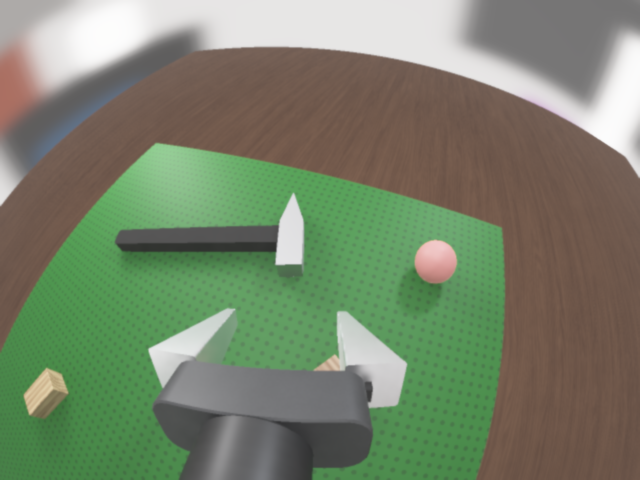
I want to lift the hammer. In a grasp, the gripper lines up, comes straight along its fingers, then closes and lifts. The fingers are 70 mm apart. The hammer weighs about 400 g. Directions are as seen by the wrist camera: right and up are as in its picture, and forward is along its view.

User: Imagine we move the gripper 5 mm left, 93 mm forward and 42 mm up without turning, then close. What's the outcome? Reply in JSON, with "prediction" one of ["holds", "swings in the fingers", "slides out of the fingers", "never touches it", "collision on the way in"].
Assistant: {"prediction": "holds"}

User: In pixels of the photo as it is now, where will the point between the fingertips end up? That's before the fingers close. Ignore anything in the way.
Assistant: [292, 252]

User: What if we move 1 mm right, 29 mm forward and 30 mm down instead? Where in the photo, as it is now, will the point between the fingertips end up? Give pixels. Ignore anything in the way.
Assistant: [292, 344]

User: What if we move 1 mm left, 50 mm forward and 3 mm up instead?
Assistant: [291, 299]
